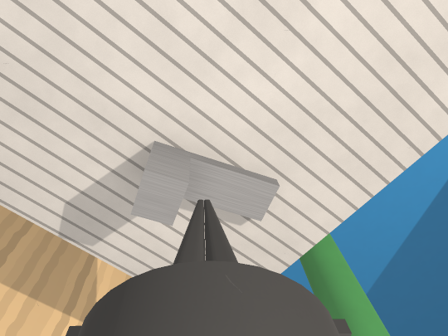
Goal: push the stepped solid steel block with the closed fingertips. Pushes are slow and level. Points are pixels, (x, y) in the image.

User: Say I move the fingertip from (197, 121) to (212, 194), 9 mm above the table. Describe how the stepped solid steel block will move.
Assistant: It slides, and turns clockwise by about 35° (seen from above).
